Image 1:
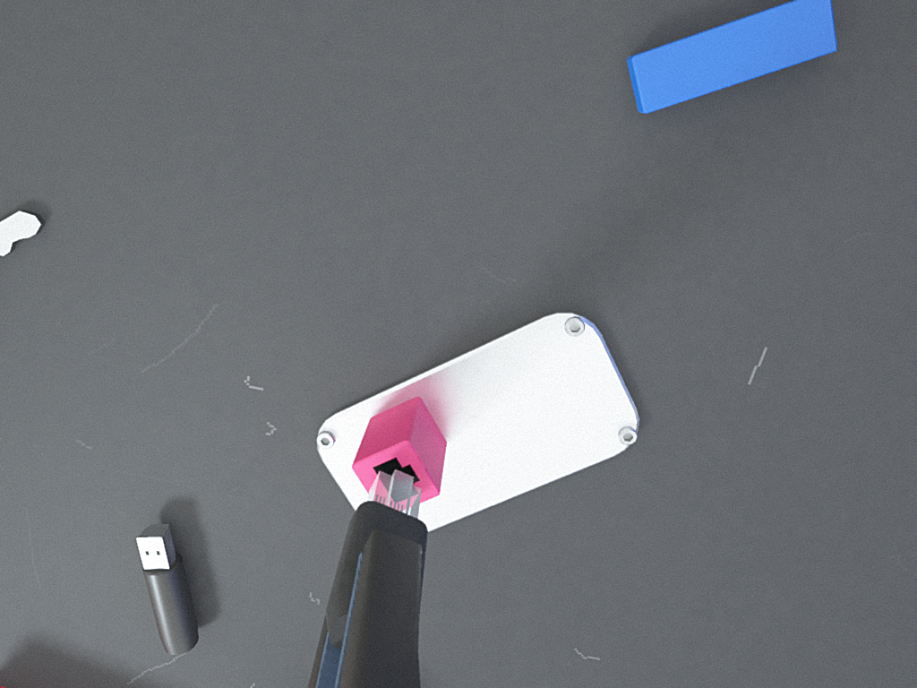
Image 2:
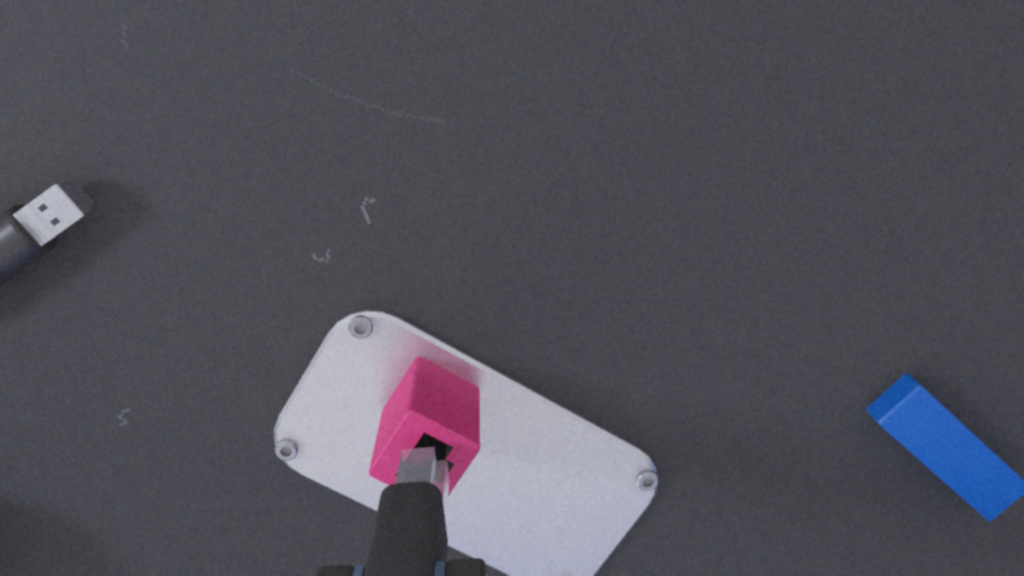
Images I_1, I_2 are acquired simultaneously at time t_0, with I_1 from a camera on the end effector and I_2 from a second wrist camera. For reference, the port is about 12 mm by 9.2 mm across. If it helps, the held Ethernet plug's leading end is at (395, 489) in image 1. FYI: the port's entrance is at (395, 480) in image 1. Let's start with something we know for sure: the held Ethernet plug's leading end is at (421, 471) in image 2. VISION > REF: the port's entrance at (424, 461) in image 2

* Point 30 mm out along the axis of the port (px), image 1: (376, 556)
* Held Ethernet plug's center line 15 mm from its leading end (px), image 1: (388, 527)
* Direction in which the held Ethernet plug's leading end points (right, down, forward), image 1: [0.02, -0.39, 0.92]
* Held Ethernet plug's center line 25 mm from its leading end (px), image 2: (409, 555)
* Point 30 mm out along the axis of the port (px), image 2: (414, 555)
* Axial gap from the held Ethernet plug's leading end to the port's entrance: 3 mm
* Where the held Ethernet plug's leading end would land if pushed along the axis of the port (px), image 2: (422, 464)
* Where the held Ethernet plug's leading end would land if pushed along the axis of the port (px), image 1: (397, 483)
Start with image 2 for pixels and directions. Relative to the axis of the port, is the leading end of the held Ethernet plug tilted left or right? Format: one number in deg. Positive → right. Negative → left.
+1
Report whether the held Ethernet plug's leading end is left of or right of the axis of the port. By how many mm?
0 mm
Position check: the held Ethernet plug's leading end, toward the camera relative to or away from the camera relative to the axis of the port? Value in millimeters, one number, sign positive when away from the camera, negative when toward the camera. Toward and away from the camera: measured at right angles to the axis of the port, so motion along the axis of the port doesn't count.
+1
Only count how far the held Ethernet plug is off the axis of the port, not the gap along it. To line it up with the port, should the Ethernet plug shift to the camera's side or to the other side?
the camera's side
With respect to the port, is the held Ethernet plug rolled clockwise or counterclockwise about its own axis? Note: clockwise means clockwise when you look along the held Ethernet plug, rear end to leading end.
Counterclockwise
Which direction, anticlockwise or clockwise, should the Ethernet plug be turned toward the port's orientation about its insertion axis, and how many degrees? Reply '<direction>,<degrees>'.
clockwise,36
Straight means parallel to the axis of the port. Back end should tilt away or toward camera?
toward
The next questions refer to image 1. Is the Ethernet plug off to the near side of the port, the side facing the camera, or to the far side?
far
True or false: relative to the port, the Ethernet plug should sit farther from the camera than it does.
False
